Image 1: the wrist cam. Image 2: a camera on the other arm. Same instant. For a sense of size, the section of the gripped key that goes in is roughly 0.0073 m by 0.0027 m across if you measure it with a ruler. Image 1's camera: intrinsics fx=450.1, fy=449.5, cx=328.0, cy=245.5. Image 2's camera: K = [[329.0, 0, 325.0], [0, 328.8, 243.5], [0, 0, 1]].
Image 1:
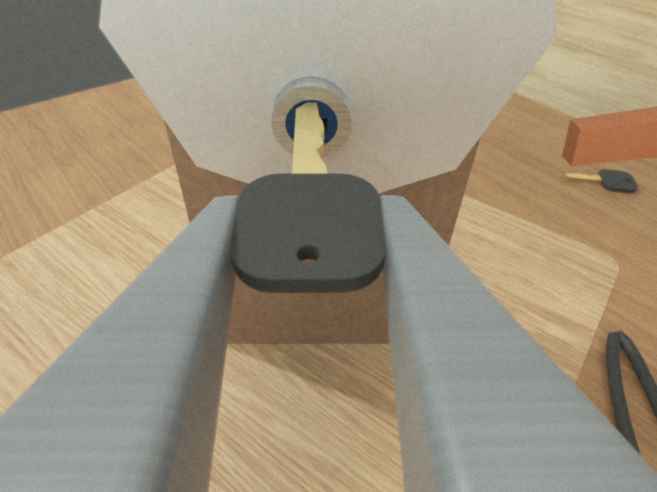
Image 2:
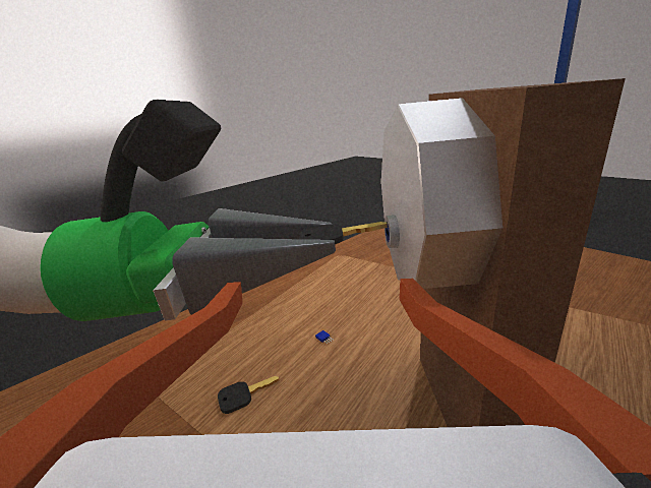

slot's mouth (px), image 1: [311, 124]
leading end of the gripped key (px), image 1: [311, 107]
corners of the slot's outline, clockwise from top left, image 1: [295, 118], [327, 118], [327, 131], [295, 130]
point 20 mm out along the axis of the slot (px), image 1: [310, 169]
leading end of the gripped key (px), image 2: [386, 224]
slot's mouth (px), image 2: [387, 232]
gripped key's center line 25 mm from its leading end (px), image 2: [346, 231]
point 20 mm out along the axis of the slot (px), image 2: [355, 234]
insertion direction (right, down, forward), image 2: [1.00, -0.09, -0.01]
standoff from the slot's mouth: 0.3 mm
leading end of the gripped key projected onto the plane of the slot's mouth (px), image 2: [387, 224]
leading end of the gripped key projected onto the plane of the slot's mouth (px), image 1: [311, 107]

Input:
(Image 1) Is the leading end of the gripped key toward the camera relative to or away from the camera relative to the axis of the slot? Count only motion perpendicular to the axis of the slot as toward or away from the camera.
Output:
toward

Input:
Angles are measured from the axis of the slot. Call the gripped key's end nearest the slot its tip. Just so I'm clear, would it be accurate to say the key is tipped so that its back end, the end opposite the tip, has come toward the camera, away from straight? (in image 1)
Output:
No
